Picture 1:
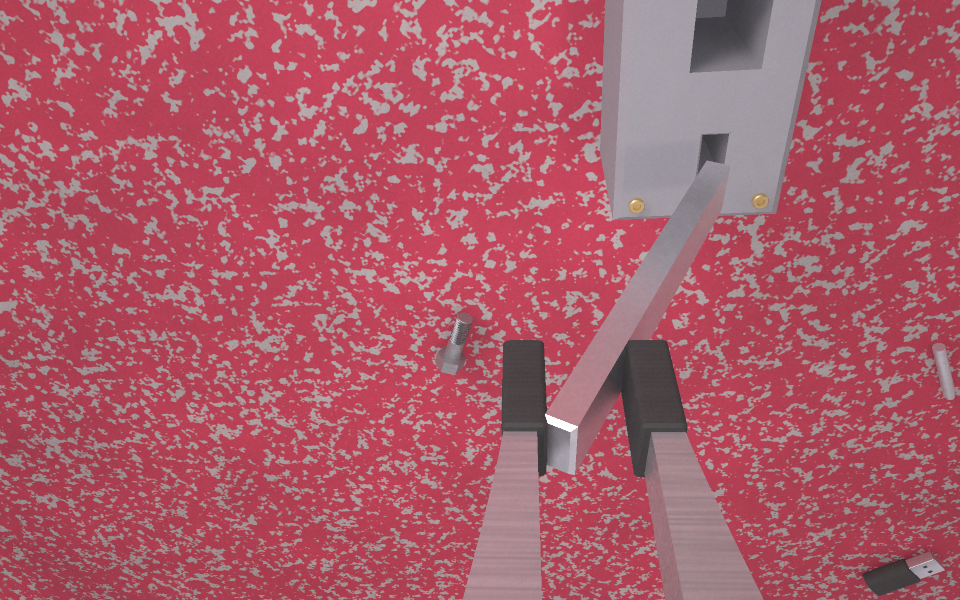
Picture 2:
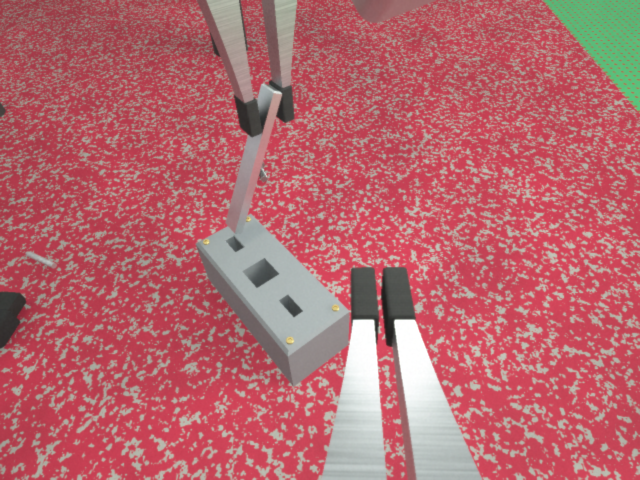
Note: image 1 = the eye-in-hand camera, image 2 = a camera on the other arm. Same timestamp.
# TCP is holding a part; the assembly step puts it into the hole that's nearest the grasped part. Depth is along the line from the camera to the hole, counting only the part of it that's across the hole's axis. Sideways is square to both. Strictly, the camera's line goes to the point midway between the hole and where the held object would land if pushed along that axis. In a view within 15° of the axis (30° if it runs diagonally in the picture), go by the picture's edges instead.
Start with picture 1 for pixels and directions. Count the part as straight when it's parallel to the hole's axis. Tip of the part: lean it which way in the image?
Left

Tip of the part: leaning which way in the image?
Right

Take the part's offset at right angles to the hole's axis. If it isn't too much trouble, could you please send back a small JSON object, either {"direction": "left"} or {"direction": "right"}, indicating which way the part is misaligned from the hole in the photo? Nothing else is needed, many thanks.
{"direction": "left"}
